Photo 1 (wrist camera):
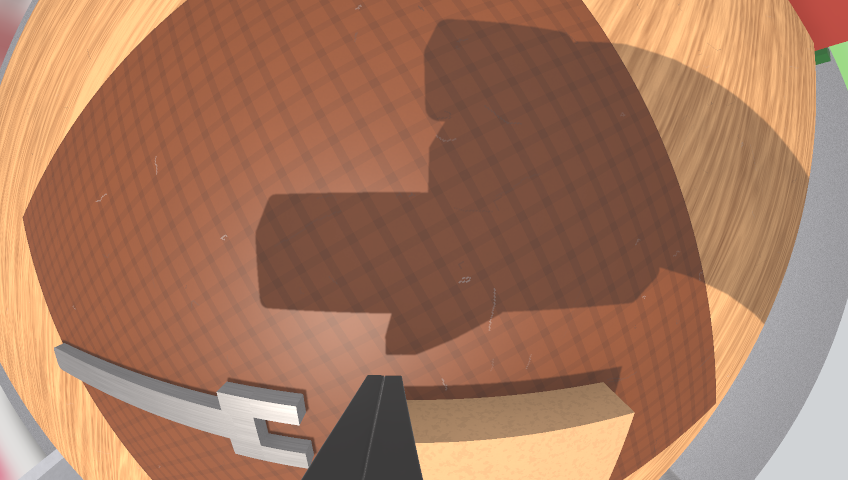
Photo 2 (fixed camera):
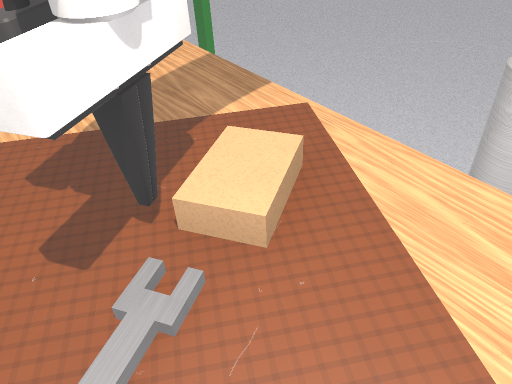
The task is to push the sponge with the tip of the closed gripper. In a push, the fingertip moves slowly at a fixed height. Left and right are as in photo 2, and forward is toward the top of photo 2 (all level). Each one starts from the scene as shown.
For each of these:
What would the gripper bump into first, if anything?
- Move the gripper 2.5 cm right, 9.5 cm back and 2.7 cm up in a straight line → Nothing
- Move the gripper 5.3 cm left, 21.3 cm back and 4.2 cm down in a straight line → The table
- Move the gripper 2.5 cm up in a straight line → Nothing
